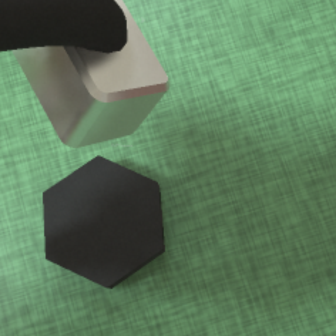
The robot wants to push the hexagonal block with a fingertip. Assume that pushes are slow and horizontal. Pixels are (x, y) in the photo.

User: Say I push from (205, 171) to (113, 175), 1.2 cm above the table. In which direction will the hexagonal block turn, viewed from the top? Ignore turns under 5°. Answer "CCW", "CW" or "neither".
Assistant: CCW

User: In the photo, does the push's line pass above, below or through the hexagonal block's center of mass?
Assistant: Above it

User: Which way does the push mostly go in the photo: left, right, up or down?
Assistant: left
